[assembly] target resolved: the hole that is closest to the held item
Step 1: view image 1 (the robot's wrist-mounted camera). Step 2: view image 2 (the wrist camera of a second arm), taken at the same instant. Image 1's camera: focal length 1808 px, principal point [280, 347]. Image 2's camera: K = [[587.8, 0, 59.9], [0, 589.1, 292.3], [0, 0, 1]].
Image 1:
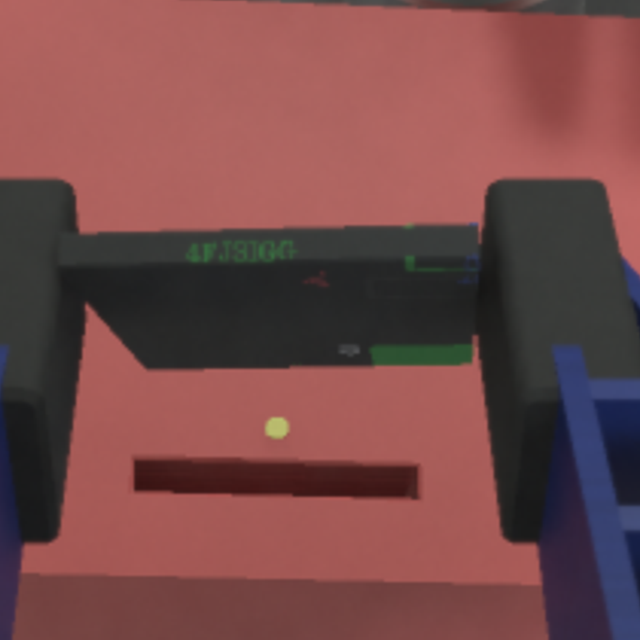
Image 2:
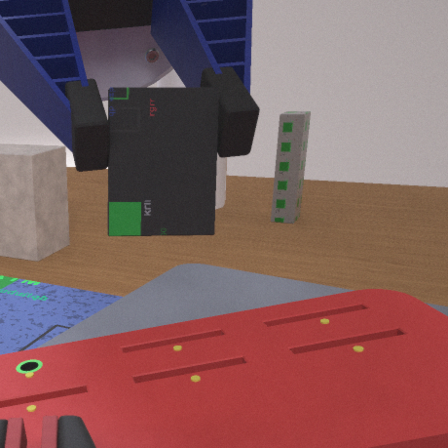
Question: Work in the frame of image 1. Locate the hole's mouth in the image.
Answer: [276, 478]

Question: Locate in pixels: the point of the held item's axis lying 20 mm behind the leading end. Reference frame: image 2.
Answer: [162, 144]

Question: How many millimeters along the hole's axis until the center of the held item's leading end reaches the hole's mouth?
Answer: 27 mm

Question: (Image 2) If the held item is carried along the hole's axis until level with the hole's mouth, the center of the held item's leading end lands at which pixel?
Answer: [171, 341]

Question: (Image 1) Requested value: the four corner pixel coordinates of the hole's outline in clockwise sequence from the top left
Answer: [134, 458], [417, 465], [418, 498], [133, 490]

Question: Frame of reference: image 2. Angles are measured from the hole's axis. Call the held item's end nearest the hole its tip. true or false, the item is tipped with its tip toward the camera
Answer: true

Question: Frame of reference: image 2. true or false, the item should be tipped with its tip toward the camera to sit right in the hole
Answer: false

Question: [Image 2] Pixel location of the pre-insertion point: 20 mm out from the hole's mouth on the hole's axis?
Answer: [165, 263]

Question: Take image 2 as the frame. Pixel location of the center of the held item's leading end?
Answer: [160, 235]

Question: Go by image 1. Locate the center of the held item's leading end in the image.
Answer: [308, 354]

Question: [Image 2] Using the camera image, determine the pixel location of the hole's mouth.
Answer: [172, 340]

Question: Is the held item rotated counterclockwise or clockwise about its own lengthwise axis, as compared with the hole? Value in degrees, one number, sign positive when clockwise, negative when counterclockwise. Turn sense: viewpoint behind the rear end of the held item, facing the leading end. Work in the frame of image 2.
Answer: 0.0

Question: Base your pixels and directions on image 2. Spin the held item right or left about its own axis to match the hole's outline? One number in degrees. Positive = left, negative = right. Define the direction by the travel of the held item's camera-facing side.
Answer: 0.0

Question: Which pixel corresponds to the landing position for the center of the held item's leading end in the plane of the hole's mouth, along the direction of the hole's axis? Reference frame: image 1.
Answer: [280, 475]

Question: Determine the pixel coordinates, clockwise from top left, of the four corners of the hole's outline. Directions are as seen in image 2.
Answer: [121, 346], [220, 328], [224, 333], [123, 352]

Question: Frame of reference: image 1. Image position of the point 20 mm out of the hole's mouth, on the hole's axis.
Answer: [296, 392]

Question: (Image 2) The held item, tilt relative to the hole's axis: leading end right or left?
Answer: left

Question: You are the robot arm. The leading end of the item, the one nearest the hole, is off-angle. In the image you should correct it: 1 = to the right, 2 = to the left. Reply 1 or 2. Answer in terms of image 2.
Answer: 1

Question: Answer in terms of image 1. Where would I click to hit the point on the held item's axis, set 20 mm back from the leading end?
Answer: [284, 293]

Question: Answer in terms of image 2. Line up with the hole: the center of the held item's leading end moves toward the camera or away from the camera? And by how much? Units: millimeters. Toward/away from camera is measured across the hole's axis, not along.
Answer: 0 mm

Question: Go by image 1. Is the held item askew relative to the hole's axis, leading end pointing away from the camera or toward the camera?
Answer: away

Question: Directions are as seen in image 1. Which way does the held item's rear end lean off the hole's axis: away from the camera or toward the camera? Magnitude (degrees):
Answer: 14.0° toward

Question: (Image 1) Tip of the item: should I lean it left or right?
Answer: Left.
